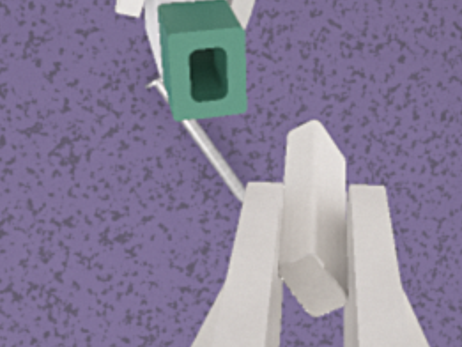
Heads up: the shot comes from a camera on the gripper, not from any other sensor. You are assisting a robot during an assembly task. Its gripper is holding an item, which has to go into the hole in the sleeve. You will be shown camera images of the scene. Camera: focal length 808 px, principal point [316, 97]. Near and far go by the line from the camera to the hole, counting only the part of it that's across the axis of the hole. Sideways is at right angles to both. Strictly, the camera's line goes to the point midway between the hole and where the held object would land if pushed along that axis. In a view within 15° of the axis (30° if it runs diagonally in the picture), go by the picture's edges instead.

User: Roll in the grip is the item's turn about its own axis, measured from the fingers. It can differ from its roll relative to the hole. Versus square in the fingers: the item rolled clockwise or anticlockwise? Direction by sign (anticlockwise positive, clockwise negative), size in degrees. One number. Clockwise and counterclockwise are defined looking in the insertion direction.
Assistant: 31.7
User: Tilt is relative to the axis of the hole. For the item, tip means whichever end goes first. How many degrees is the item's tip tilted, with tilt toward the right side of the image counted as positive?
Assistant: 17.0°
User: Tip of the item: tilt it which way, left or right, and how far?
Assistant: 17.0° to the left
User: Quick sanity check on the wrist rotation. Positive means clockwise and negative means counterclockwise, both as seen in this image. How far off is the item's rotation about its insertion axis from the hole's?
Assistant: -31.7°
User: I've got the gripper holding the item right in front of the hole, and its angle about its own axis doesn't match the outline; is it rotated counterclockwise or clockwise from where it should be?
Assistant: It's rotated 31.7° counterclockwise from where it should be.
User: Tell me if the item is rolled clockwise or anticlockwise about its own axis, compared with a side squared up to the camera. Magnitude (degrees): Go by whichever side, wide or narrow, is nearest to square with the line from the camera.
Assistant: anticlockwise, 31.8°
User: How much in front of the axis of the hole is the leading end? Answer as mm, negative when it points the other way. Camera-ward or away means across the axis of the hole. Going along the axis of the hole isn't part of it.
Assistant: -5
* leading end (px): [316, 147]
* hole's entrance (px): [208, 75]
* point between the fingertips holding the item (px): [315, 220]
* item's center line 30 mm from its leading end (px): [313, 272]
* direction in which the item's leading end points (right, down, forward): [0.01, -0.48, 0.88]
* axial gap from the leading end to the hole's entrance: 30 mm
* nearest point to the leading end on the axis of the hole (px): [243, 155]
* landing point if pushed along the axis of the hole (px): [271, 70]
